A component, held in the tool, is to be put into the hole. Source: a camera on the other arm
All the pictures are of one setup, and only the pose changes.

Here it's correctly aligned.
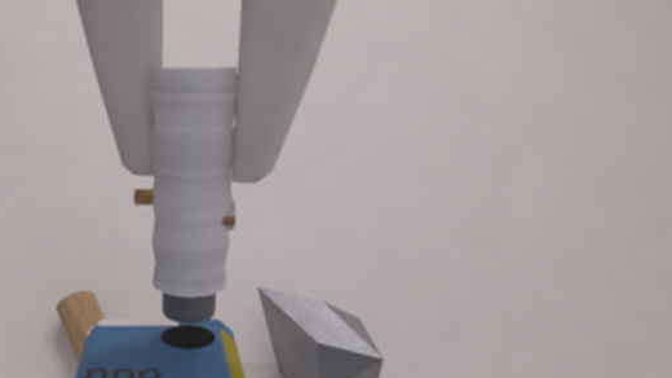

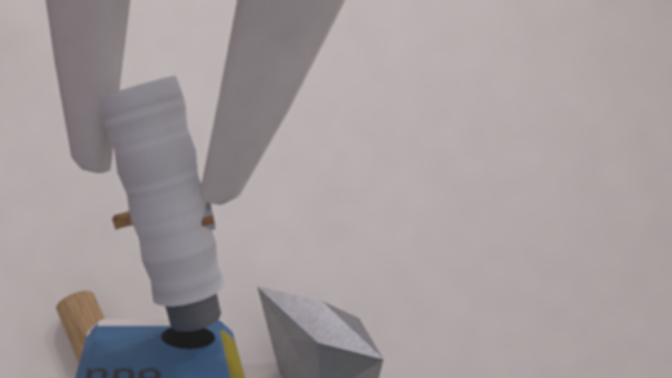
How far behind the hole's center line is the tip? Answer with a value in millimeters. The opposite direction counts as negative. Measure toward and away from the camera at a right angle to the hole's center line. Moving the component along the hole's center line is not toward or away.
-0.4
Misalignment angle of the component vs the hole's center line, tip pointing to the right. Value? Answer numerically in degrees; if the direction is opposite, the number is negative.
15
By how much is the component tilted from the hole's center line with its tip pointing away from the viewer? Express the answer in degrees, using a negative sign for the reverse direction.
-3
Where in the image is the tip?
[195, 320]
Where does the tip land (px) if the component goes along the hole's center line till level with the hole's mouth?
[195, 337]
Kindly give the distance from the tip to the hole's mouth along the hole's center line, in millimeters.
3.6 mm

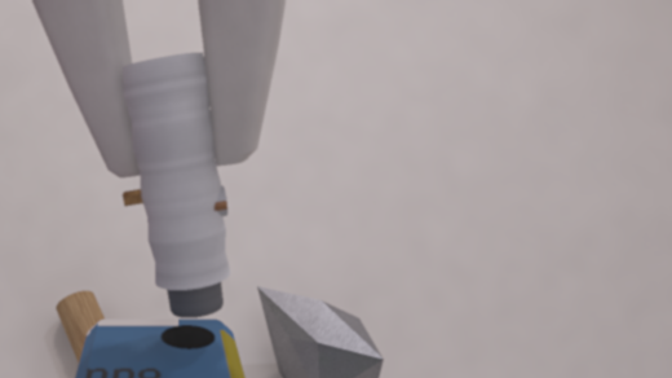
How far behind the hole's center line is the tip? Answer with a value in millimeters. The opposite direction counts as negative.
-1.4
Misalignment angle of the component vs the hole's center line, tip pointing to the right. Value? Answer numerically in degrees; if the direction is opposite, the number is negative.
9
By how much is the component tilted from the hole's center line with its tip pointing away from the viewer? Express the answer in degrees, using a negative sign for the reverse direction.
-3
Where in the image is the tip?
[197, 308]
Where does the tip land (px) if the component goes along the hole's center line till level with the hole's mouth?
[196, 340]
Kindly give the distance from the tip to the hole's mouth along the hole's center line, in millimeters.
6.5 mm

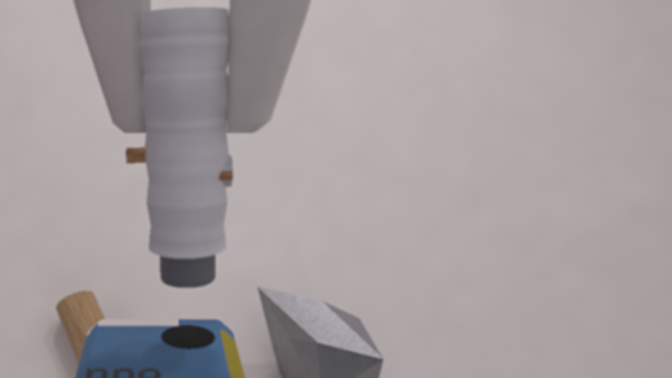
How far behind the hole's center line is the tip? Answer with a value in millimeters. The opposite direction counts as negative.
-1.4
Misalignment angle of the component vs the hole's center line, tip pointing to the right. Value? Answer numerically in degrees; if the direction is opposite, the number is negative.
2
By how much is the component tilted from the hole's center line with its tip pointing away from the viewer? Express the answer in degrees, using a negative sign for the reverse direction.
-1
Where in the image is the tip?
[187, 279]
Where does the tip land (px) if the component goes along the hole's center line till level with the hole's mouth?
[186, 339]
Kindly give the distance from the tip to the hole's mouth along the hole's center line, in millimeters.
12.1 mm

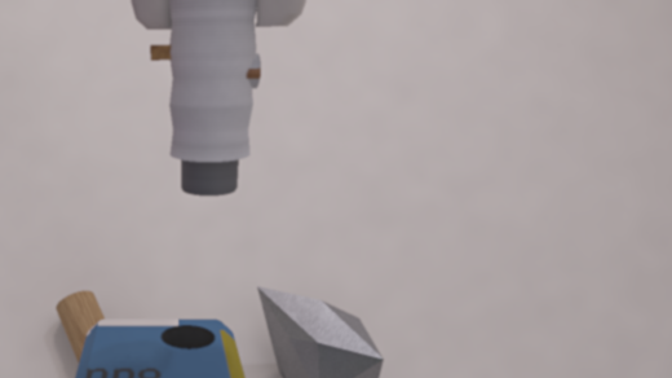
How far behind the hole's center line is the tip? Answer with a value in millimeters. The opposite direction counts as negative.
4.3
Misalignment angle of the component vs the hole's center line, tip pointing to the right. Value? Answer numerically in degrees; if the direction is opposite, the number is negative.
1
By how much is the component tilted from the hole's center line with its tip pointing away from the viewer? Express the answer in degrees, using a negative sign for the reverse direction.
2
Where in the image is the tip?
[209, 189]
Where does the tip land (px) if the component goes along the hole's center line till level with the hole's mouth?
[203, 327]
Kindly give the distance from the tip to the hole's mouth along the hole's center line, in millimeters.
26.5 mm

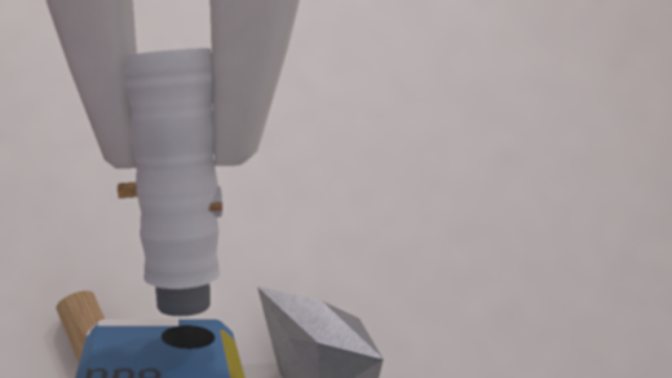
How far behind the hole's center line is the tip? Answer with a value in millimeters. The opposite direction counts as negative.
-2.2
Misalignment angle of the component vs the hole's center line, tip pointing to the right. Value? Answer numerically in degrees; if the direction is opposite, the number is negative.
4
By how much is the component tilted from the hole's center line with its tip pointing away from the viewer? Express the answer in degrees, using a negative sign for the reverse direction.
-1
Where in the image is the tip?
[183, 306]
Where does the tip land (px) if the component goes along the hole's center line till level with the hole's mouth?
[183, 341]
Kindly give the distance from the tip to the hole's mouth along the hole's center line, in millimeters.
7.0 mm

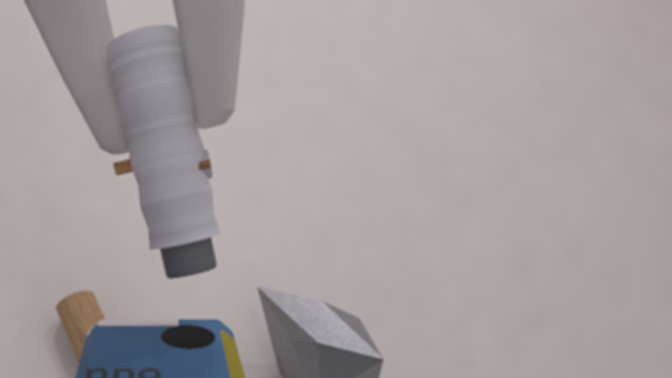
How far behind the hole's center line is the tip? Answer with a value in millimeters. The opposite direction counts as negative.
4.6
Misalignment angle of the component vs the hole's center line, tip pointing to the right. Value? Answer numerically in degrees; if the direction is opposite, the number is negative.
14
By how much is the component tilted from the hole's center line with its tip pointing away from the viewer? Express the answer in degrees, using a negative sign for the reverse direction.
-13
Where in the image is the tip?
[191, 272]
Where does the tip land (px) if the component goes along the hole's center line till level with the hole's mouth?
[190, 326]
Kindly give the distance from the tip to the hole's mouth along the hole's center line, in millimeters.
11.2 mm
